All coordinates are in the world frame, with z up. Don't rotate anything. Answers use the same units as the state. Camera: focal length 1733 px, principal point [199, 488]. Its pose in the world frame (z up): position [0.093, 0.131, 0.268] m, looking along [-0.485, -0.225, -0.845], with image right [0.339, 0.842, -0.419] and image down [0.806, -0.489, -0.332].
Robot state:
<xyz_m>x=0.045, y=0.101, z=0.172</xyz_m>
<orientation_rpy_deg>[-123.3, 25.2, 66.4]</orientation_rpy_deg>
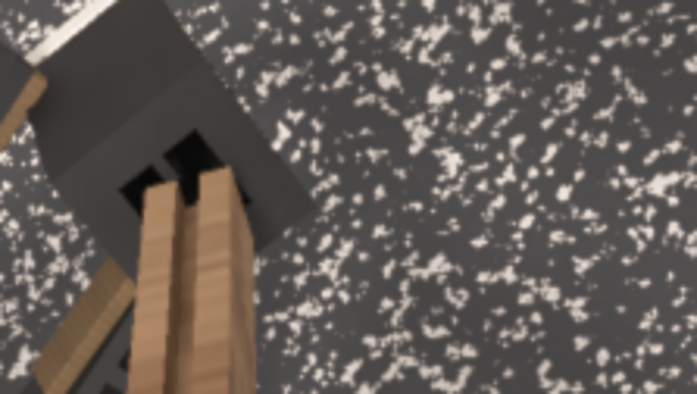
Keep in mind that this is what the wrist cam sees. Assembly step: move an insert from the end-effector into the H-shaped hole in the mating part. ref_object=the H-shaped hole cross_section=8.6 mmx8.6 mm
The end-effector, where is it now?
x=0.045, y=0.101, z=0.172
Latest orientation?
[-123.3, 25.2, 66.4]
